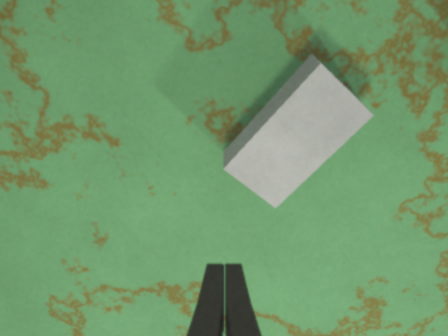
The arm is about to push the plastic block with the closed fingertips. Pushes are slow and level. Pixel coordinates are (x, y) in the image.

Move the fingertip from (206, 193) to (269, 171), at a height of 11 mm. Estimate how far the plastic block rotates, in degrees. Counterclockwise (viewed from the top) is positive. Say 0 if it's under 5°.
13
